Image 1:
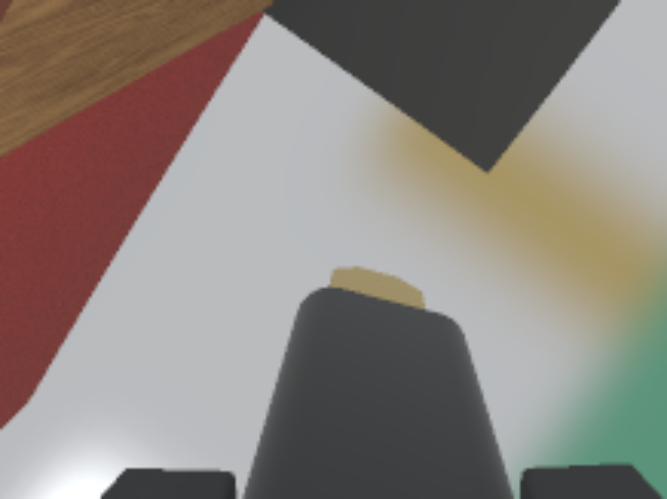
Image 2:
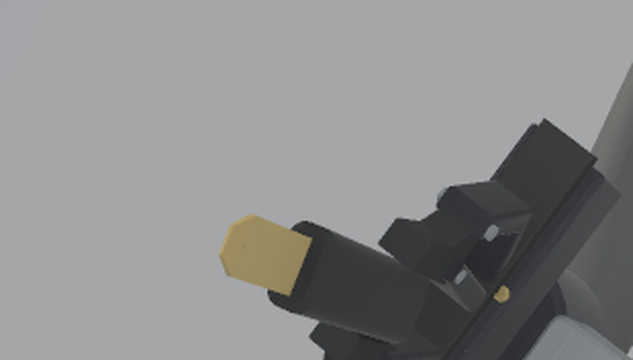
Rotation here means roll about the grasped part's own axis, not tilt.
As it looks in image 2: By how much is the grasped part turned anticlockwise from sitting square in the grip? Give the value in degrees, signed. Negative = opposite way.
+16

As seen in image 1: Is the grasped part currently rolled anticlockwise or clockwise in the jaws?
clockwise

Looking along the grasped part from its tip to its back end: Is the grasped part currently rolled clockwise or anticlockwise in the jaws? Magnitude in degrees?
16 degrees anticlockwise

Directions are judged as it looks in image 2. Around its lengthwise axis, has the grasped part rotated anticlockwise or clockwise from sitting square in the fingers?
anticlockwise
